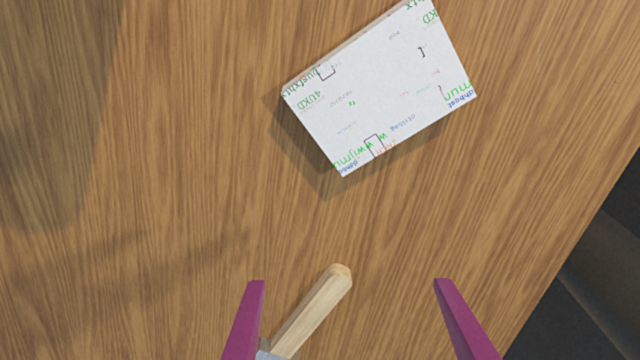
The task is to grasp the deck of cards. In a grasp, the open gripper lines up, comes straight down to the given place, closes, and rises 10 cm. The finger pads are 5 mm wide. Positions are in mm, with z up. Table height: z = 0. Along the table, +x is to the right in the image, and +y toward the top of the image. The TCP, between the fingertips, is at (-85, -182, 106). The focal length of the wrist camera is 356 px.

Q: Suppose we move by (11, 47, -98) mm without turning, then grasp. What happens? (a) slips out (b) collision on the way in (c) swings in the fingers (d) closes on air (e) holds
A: b

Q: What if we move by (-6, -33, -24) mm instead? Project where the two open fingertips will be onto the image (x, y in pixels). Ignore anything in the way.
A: (263, 298) and (395, 297)

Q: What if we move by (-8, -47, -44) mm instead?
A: (267, 289) and (381, 287)
